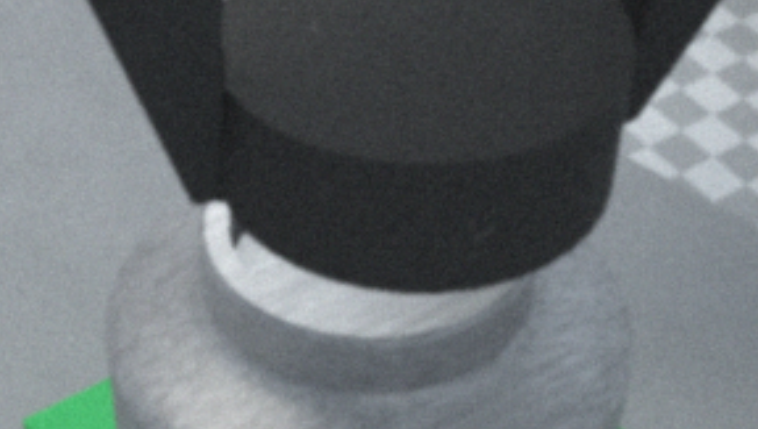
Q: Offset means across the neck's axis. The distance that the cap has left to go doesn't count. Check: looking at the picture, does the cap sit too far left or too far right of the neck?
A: Too far right
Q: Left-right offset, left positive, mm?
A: -5.2 mm
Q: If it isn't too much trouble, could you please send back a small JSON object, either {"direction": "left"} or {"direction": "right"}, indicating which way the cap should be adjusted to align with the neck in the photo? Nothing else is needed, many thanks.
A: {"direction": "left"}
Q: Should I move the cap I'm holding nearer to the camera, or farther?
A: I should move it farther.
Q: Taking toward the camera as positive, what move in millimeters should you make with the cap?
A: -2.6 mm
